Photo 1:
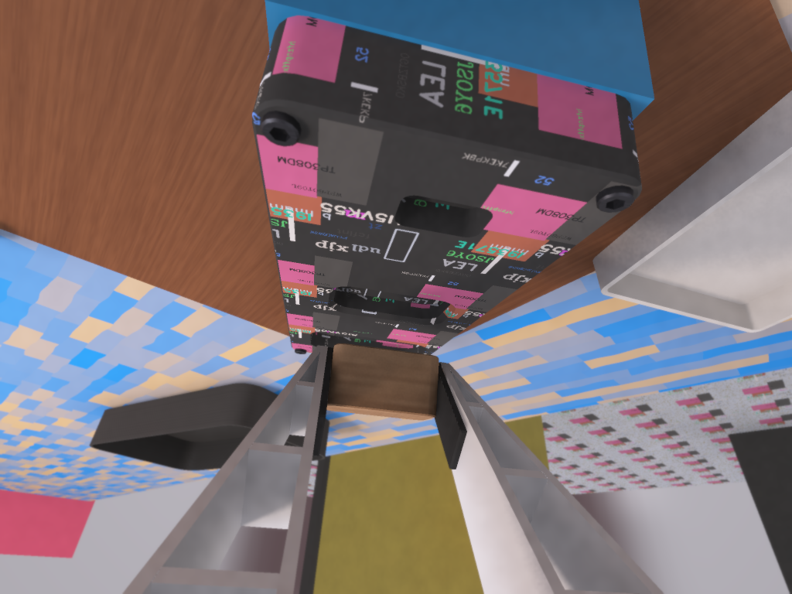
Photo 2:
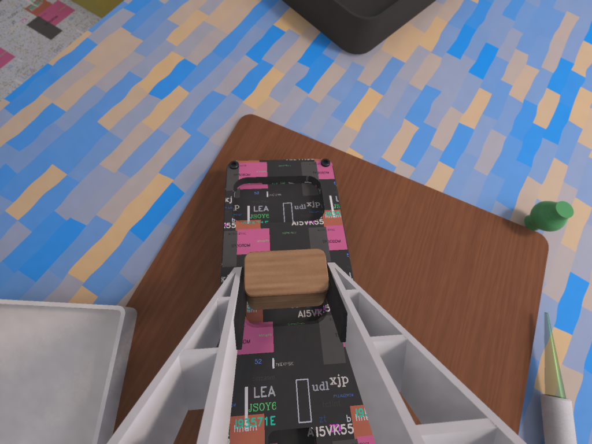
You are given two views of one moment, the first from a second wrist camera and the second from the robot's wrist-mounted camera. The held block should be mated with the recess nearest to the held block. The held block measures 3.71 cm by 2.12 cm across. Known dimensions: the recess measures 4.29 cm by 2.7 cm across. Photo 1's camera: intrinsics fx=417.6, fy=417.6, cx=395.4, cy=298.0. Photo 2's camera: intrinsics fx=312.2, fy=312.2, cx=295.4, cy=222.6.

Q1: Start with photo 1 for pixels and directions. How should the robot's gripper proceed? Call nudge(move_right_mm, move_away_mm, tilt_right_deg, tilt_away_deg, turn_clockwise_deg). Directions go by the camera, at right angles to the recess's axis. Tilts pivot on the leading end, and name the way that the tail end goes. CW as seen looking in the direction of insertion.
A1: nudge(0.3, 1.3, 0, 0, 0)
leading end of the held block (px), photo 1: [384, 355]
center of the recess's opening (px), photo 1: [390, 307]
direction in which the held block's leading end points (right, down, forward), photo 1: [0.09, -0.93, 0.35]
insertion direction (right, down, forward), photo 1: [0.09, -0.93, 0.35]
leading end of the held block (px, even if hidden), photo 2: [285, 287]
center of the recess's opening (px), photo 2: [283, 297]
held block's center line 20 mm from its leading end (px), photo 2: [286, 271]
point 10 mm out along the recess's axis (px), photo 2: [284, 291]
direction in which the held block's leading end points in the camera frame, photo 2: [-0.04, 0.52, 0.85]
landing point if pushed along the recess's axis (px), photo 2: [284, 299]
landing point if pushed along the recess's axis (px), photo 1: [389, 306]
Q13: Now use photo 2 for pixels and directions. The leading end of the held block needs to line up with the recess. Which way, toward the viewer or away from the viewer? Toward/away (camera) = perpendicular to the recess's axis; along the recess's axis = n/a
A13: away
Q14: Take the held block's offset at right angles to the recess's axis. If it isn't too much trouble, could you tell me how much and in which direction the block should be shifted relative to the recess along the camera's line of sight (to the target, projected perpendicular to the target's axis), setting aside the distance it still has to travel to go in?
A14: 1.2 mm away from the camera
